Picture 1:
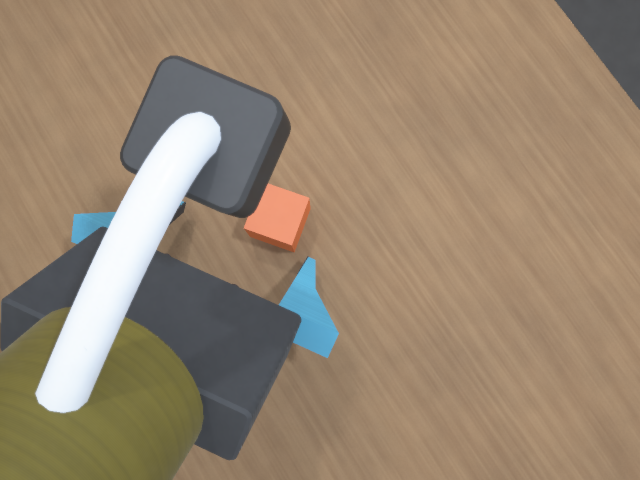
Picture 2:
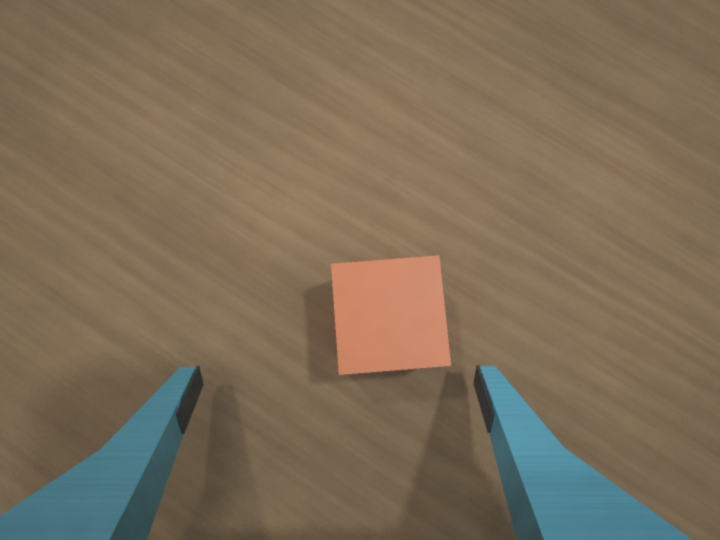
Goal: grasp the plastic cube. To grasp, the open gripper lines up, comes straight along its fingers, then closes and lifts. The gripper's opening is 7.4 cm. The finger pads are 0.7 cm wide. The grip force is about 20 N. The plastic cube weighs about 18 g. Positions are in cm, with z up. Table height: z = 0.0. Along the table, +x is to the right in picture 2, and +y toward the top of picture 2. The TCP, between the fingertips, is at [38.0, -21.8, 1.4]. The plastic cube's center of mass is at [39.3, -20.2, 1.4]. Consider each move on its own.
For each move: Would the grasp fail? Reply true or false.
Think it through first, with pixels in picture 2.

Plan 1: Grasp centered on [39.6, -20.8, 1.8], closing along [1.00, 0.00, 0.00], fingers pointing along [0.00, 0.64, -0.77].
Open fingertips: [258, 339] and [536, 339]
Their height above the table: 1.8 cm
Way in: clear.
The fingers overlap it by 1.3 cm from their tips.
Width at the pads: 2.7 cm
Once gripped, the pads press on it head-on.
Weight: about 18 g
Center of mass: [386, 316]
The pads can hold that.
Answer: false

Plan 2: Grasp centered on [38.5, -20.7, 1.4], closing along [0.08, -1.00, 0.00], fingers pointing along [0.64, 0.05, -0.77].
Open fingertips: [346, 204] and [366, 476]
Their height above the table: 1.4 cm
Way in: clear.
The fingers overlap it by 1.1 cm from their tips.
Width at the pads: 2.7 cm
Once gripped, the pads press on it head-on.
Weight: about 18 g
Center of mass: [386, 316]
The pads can hold that.
Answer: false

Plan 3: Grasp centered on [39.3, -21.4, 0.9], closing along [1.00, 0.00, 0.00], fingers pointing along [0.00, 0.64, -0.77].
Open fingertips: [253, 359] and [515, 358]
Their height above the table: 0.9 cm
Way in: clear.
The fingers overlap it by 0.9 cm from their tips.
Width at the pads: 2.6 cm
Once gripped, the pads press on it head-on.
Weight: about 18 g
Center of mass: [386, 316]
The pads can hold that.
Answer: false

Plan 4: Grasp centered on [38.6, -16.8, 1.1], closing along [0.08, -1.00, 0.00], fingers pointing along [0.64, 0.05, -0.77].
Open fingertips: [350, 84] and [370, 328]
Their height above the table: 1.1 cm
Way in: a finger hits the plastic cube at [336, 330].
Answer: true

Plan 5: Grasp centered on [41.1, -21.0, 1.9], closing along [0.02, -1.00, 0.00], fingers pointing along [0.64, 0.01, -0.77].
Open fingertips: [449, 208] and [464, 494]
Their height above the table: 1.9 cm
Way in: clear.
The fingers overlap it by 1.4 cm from their tips.
Width at the pads: 2.7 cm
Once gripped, the pads press on it head-on.
Weight: about 18 g
Center of mass: [386, 316]
The pads can hold that.
Answer: false
